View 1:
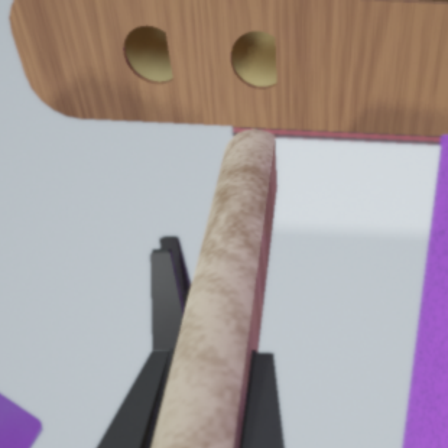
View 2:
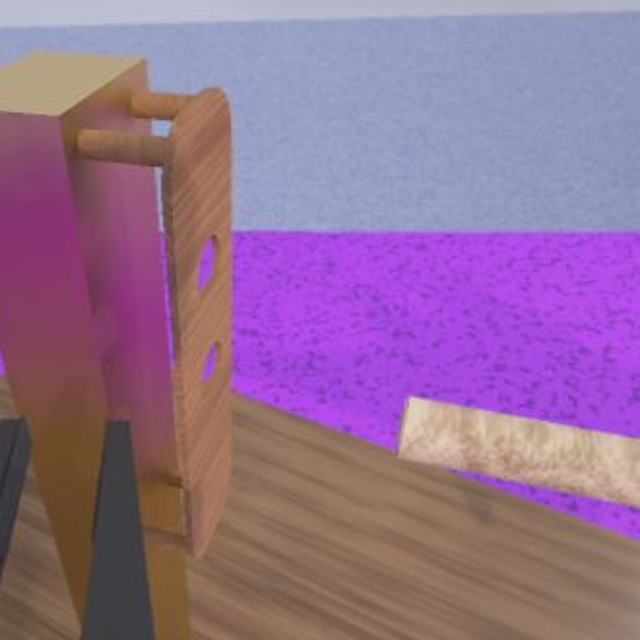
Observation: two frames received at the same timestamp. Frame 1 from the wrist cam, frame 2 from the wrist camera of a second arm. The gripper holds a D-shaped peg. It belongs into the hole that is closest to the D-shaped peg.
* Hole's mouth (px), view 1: (259, 61)
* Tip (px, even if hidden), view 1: (257, 160)
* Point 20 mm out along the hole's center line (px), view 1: (250, 97)
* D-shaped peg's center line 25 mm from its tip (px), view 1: (246, 228)
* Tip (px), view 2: (399, 426)
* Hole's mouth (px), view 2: (212, 371)
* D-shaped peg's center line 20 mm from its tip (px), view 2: (493, 445)
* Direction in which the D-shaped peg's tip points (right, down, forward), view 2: [-0.95, -0.20, 0.24]
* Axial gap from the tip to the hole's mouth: 45.2 mm
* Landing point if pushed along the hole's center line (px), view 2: (210, 388)
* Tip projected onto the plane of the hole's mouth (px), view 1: (276, 67)
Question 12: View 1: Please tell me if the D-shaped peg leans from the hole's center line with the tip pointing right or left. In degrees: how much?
Left, 0.8°
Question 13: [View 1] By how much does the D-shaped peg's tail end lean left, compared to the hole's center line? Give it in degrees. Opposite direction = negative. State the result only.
-0.8
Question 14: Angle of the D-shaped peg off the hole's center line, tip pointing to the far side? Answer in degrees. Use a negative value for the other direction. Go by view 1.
2.2
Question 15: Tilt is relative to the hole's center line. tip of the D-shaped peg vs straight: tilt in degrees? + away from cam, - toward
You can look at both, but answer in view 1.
+2.2°
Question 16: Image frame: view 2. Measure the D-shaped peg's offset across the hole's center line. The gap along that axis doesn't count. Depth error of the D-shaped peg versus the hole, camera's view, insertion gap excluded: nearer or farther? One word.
farther
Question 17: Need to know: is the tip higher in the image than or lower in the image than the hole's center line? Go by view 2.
Lower
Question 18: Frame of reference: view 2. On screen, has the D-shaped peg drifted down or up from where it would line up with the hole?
Down
